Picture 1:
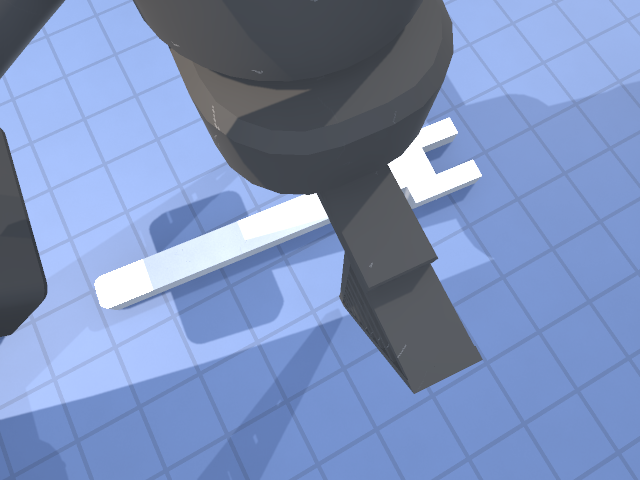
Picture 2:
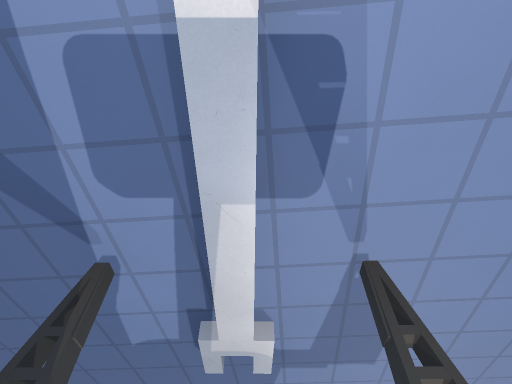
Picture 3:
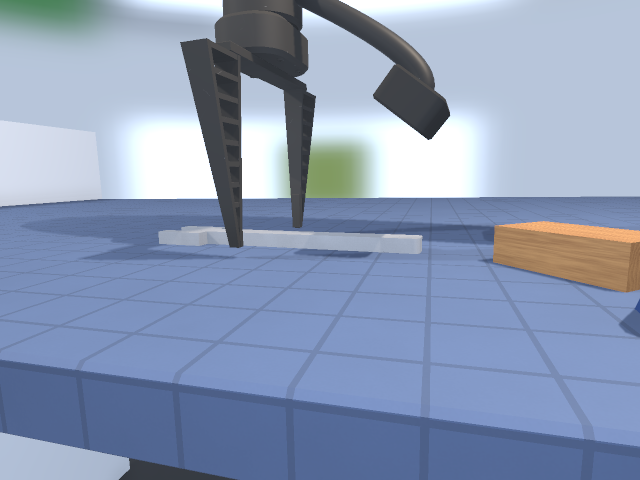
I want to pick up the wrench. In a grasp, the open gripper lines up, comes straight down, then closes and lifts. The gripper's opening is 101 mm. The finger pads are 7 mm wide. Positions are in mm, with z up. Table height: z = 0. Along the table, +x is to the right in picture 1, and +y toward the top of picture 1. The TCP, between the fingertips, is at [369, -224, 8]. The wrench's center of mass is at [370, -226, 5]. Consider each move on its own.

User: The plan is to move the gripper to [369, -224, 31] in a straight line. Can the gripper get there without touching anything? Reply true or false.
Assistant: true

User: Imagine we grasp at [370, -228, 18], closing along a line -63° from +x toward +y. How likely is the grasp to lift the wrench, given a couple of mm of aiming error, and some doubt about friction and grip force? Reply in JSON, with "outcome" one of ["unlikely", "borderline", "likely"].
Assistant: {"outcome": "unlikely"}

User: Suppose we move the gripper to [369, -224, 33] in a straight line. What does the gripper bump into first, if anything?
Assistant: Nothing
